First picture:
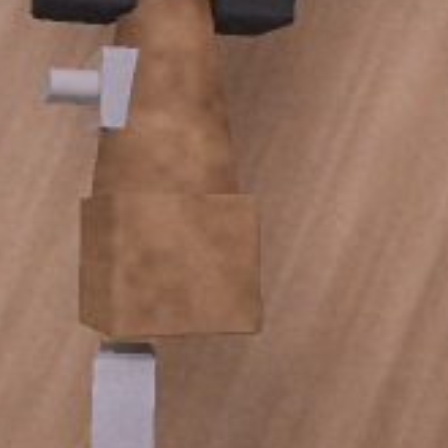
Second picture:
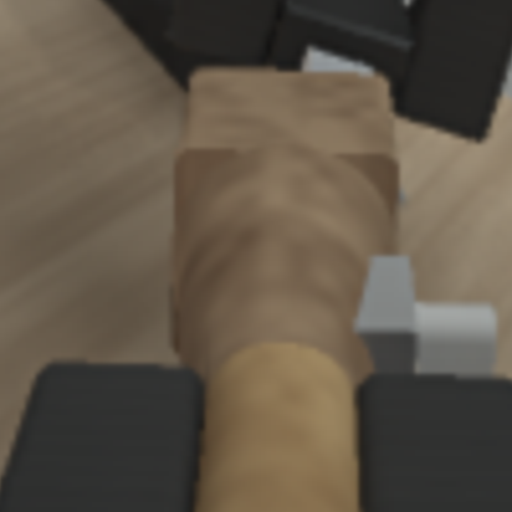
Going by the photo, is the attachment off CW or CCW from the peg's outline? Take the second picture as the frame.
It's off 16° CCW.
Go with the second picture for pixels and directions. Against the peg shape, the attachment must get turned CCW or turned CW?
CW
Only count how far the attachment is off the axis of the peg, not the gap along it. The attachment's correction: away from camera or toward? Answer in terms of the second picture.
Away from the camera.
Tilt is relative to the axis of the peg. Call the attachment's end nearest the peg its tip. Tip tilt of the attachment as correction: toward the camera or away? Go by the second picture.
As correction, the tip should be tilted 5° away from the camera.
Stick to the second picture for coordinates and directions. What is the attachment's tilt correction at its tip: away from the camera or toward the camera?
The tip needs 5° away from the camera.
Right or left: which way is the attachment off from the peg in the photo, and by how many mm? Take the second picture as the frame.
Left, 4 mm
